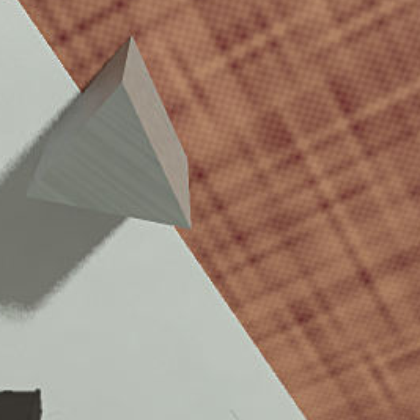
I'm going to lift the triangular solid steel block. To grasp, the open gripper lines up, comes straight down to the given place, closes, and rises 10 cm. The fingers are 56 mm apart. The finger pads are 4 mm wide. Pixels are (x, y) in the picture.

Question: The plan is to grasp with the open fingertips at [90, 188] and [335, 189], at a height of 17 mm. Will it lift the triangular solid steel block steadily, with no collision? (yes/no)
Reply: no
